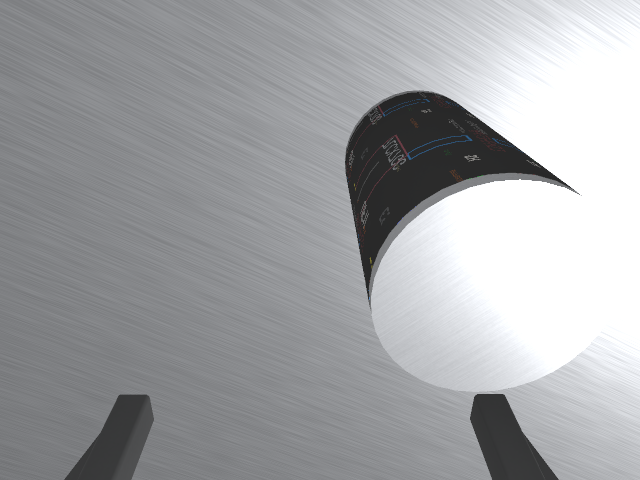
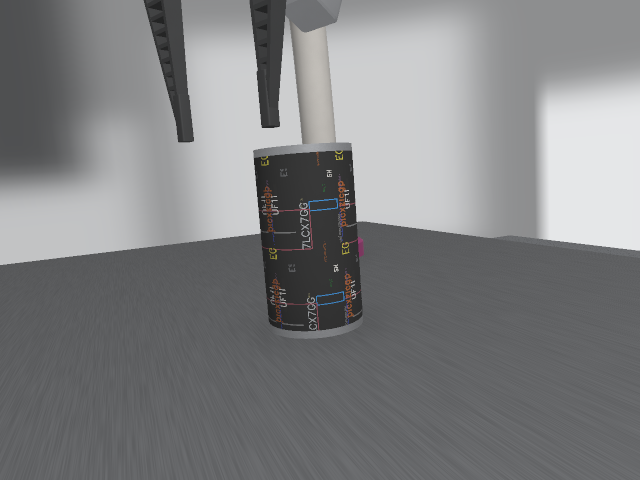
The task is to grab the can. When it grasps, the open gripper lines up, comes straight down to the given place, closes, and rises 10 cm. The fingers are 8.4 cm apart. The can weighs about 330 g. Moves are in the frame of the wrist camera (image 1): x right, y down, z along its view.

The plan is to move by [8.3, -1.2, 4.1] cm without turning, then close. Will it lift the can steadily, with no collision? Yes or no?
No

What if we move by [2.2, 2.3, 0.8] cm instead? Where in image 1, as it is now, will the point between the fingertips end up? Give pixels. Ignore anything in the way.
[393, 477]

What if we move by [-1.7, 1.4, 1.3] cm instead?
[253, 439]

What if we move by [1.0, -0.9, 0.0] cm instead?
[351, 371]

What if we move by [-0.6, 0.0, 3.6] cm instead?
[297, 370]

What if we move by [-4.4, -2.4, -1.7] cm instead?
[121, 327]

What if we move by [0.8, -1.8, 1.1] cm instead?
[340, 330]
